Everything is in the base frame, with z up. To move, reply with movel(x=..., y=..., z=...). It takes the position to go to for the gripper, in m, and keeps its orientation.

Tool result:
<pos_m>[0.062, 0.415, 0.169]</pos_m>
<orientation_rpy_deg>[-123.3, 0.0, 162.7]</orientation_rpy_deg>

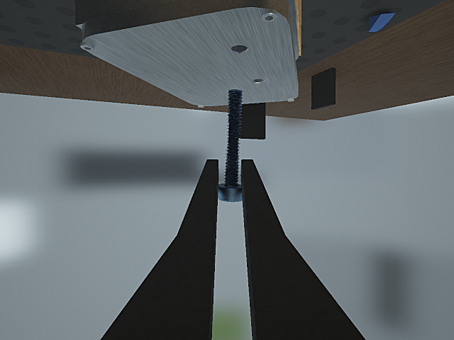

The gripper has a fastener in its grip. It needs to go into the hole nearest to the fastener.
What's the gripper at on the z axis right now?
0.169 m
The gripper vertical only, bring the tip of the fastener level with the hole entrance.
movel(x=0.062, y=0.415, z=0.152)
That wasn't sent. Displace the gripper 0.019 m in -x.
movel(x=0.043, y=0.415, z=0.169)
